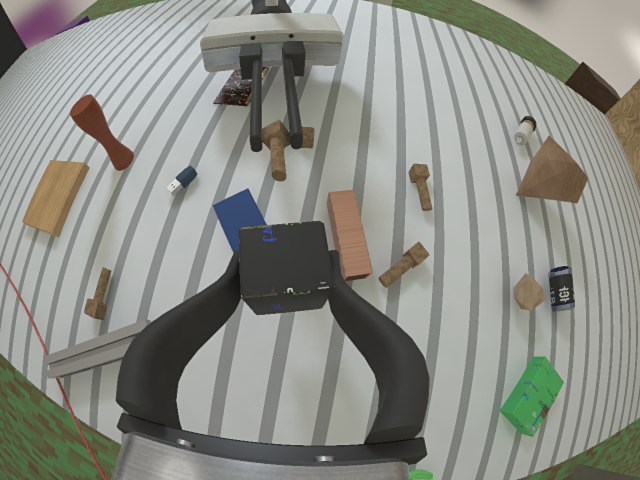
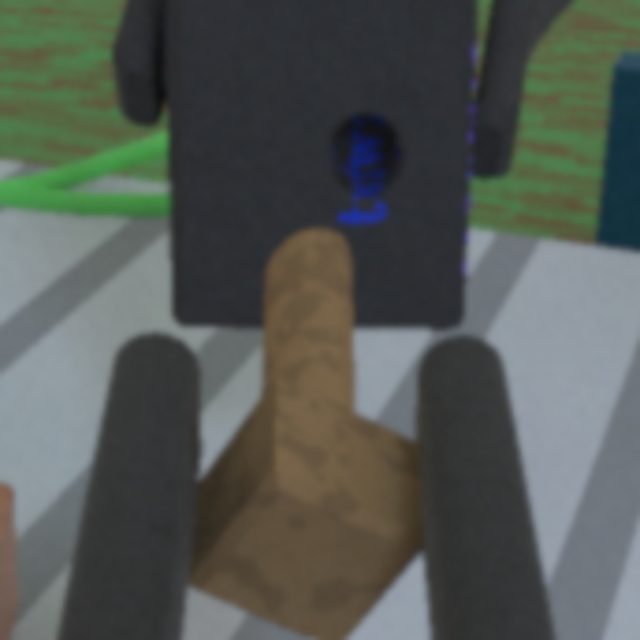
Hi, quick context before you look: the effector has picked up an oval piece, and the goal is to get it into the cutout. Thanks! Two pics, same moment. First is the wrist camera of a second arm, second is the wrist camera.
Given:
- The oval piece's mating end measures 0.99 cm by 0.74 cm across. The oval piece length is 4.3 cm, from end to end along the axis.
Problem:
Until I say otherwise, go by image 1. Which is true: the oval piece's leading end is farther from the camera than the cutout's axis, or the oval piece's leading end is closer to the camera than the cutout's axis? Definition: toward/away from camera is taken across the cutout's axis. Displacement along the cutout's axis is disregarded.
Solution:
Closer

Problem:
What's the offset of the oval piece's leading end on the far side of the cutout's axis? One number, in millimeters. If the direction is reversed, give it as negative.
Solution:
-4.3

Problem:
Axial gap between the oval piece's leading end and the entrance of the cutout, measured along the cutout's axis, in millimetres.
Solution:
39.2 mm

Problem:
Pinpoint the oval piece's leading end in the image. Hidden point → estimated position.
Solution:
(279, 176)

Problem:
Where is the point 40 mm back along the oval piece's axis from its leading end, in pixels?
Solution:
(275, 133)

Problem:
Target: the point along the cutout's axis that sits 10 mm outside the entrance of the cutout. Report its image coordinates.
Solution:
(270, 228)

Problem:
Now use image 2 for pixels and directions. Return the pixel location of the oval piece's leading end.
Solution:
(308, 268)

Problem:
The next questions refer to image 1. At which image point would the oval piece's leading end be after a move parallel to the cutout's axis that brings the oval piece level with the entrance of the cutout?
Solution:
(284, 242)

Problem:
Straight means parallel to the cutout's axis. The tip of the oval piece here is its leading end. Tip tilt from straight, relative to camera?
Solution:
7° toward the camera.

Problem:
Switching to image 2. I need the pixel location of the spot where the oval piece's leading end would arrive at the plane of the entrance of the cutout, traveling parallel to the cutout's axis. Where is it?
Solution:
(309, 123)

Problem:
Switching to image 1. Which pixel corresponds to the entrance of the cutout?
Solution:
(271, 246)

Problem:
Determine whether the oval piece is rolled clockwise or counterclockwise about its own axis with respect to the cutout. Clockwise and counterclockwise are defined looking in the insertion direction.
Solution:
Clockwise

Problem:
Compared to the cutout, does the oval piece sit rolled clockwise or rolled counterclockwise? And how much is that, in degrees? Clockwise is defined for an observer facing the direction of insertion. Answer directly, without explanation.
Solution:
Clockwise, 31°

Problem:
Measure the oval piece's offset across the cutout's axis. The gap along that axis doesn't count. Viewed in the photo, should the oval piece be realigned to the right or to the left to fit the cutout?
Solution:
Left

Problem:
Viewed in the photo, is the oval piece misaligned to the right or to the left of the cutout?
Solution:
Right

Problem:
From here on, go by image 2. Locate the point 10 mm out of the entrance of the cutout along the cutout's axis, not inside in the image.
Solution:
(368, 191)

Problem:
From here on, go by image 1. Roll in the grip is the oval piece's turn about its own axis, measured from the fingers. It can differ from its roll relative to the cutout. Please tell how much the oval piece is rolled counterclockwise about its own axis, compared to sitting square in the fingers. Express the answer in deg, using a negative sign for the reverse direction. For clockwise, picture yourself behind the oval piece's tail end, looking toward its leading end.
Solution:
-31

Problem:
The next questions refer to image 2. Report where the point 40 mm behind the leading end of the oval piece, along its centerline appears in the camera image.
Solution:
(307, 545)

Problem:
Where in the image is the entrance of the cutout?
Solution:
(366, 157)

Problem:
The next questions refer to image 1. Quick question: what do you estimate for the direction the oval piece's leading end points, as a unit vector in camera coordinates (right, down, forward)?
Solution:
[0.16, 0.85, -0.50]
